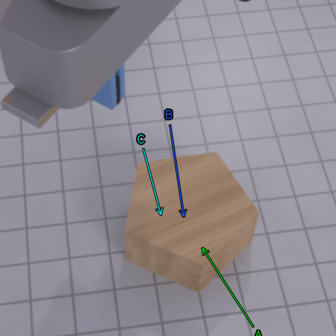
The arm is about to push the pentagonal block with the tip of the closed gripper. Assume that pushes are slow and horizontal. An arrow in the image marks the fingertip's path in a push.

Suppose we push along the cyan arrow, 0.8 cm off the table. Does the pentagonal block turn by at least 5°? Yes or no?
Yes
